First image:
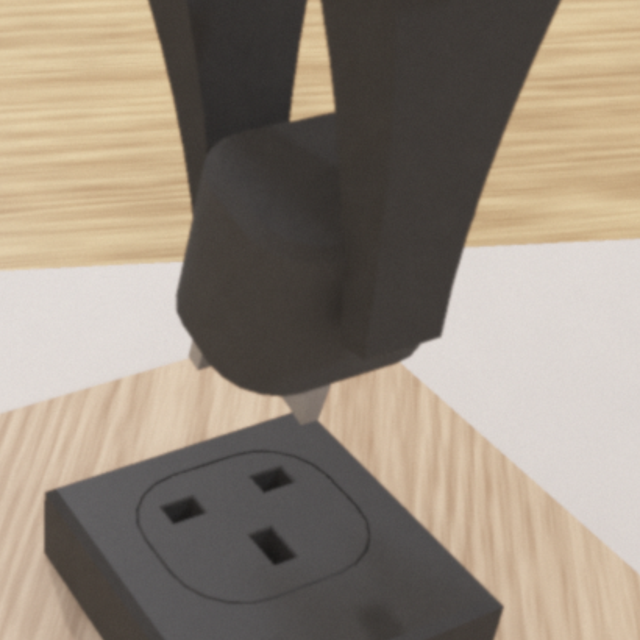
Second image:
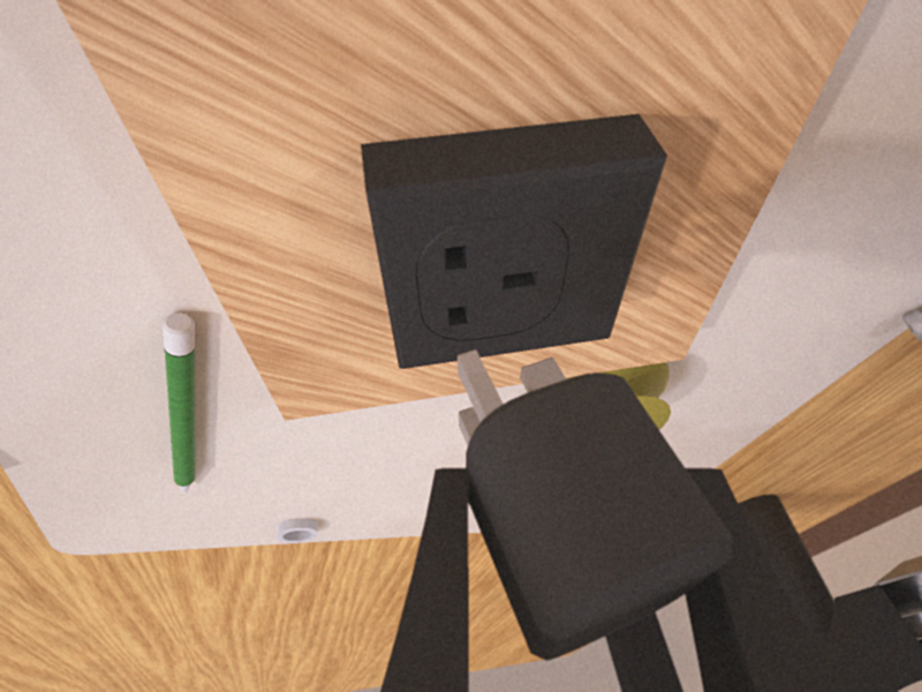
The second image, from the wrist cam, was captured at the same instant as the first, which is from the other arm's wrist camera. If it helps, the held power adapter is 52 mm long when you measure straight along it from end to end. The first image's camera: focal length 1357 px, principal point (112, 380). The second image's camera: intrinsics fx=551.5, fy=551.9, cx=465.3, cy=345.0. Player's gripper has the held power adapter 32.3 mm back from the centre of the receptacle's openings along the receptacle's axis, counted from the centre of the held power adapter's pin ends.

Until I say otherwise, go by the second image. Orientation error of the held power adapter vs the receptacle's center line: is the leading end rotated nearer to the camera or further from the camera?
nearer

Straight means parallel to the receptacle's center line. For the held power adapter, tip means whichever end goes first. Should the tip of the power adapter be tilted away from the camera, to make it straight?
Yes

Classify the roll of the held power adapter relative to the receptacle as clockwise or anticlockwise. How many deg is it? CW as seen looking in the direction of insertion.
clockwise, 1°

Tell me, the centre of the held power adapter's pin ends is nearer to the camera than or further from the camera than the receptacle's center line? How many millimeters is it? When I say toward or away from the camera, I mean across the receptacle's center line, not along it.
nearer, 5.4 mm

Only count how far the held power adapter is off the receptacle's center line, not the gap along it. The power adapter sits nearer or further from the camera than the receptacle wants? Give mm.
Nearer, 5.4 mm.
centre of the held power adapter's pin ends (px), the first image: (278, 381)
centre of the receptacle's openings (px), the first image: (252, 522)
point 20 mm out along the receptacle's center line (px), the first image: (262, 448)
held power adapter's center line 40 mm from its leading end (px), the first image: (327, 227)
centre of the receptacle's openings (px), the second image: (492, 285)
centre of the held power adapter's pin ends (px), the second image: (505, 376)
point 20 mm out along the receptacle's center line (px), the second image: (509, 343)
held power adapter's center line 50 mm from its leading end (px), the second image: (623, 600)
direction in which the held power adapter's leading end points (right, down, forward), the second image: [-0.37, -0.74, 0.56]
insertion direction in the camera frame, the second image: [-0.17, -0.78, 0.60]
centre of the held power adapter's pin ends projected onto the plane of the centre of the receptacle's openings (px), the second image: (478, 274)
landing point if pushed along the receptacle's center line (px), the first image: (261, 503)

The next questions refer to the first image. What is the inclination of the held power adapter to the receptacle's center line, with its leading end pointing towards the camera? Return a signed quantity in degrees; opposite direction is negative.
-10

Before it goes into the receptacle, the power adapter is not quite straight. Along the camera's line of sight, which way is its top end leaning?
Toward the camera
